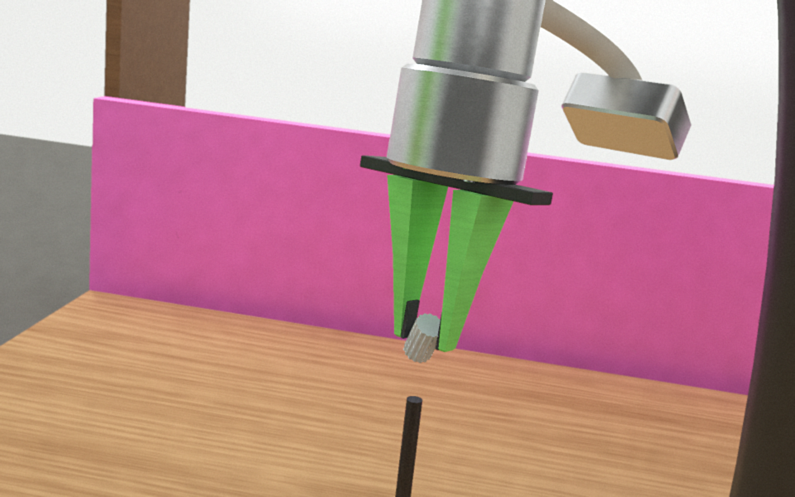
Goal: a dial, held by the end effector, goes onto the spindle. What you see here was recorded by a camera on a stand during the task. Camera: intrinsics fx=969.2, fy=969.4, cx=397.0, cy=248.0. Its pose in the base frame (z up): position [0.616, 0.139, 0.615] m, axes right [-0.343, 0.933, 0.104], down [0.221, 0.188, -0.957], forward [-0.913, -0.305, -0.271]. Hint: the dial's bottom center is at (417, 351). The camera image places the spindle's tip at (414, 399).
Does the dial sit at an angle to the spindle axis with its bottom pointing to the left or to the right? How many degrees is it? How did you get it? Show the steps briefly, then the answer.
Bottom at (417, 351)
20 mm back along its center line: (430, 325)
If it were straight, that would be at (422, 312)
The difference has a component of 9.6 px to the right
At about 2.09 px/mm, that's 9.6 / 2.09 = 4.6 mm
Its back end leans asin(4.6 / 20) = 13° that way, so its bottom points to the left
So: 13° left

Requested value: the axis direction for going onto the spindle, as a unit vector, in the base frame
[0.00, 0.00, -1.00]

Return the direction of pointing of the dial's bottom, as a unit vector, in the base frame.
[-0.37, -0.35, -0.86]

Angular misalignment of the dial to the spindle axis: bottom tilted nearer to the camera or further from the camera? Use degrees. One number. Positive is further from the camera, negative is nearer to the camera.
28

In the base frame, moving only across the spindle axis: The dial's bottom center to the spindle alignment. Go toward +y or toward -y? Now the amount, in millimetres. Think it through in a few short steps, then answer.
Move to the right ≈ 1.4 mm, along [-0.28, 0.96, 0.00]
Move further from the camera ≈ 1.2 mm, along [-0.96, -0.28, 0.00]
y: 1.4 × 0.96 + 1.2 × -0.28 = 1.0 mm
So: 1.0 mm +y
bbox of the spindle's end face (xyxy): [406, 395, 422, 402]
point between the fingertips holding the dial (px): (424, 343)
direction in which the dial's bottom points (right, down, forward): [-0.29, 0.68, 0.68]
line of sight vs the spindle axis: 66°
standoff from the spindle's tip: 26.0 mm
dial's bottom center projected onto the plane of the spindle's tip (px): (411, 399)
